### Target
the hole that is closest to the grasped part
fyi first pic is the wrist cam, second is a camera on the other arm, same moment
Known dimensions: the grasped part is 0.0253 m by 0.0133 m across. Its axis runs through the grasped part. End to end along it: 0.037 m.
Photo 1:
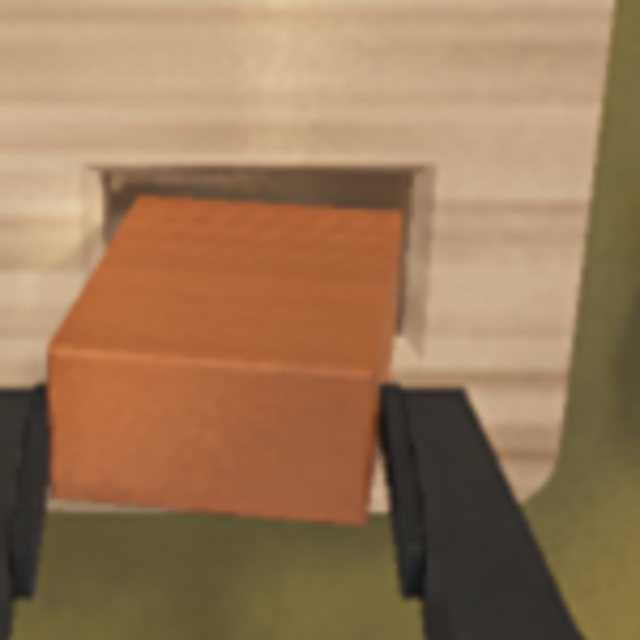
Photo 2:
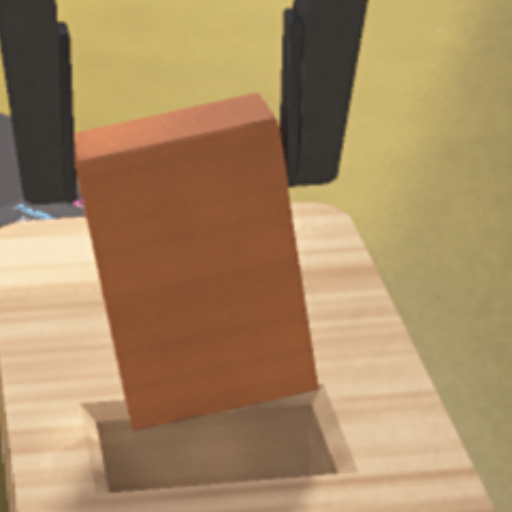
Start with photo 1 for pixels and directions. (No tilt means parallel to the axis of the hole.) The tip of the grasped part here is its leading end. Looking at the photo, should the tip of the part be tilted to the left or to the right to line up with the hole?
To the left.
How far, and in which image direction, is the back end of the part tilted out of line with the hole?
8° to the left
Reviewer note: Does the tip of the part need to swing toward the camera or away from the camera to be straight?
The tip needs to swing 8° toward the camera.
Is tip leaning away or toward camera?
away
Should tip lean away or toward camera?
toward
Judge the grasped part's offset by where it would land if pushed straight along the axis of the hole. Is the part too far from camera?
No
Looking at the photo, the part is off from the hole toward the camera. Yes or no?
Yes
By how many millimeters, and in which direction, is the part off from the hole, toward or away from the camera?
2.7 mm toward the camera
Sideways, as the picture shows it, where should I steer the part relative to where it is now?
Further left
